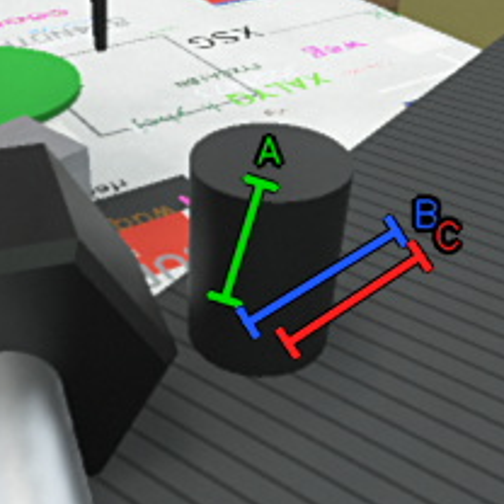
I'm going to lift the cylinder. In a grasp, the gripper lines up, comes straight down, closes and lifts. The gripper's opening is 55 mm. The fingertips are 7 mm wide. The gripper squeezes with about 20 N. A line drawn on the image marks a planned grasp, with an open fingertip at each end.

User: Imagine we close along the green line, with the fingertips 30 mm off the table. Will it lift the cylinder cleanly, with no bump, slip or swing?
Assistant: Yes.
